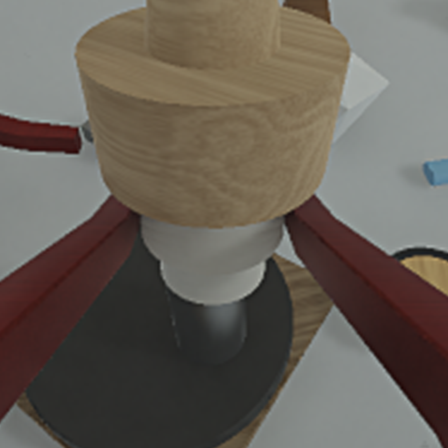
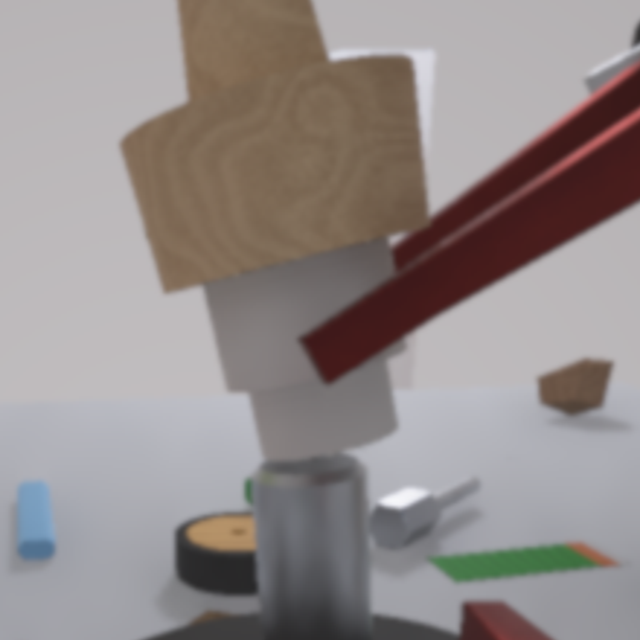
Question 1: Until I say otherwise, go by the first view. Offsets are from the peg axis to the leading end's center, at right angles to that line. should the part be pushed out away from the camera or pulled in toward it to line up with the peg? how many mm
pushed out away from the camera, 5.6 mm

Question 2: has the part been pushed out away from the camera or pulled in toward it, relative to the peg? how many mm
pulled in toward the camera, 5.6 mm

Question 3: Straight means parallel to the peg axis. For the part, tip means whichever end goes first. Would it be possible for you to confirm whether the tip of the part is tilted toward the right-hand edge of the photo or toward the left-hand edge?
It is tilted toward the left-hand edge.

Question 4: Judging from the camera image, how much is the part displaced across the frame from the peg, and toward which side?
2.7 mm toward the right

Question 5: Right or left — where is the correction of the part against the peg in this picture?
Left

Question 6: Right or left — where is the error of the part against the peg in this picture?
Right

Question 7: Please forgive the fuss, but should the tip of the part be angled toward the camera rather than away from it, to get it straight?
No

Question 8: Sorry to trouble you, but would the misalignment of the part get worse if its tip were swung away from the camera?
No

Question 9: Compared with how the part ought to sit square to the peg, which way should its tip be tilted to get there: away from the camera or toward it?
Away from the camera
